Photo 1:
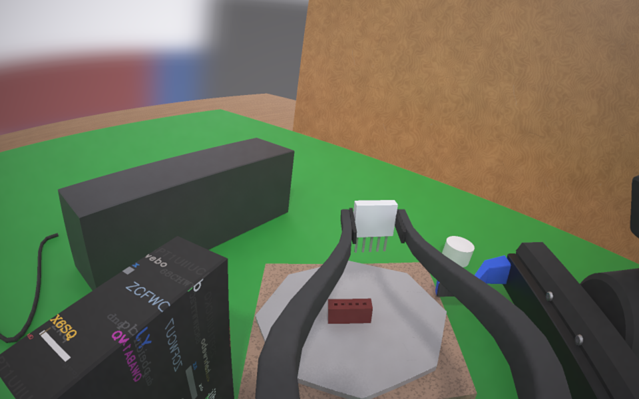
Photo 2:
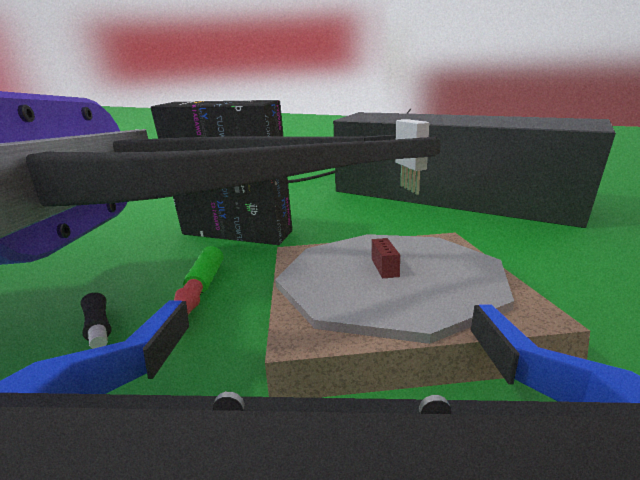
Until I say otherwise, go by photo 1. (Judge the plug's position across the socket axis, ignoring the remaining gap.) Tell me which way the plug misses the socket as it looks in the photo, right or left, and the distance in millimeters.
Right, 7.4 millimeters
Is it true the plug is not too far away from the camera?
No
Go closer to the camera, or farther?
Closer.
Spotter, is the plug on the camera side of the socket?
No
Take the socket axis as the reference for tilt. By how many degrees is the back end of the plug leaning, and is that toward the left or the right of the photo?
2°, toward the right.
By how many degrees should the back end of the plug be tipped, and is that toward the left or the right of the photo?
2°, toward the left.
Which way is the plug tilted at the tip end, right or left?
Left
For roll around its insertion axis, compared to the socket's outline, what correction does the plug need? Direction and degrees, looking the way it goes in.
Clockwise 7°
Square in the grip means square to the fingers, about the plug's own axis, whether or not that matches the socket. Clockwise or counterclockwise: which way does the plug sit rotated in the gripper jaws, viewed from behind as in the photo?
Counterclockwise
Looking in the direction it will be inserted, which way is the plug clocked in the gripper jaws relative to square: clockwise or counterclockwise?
Counterclockwise
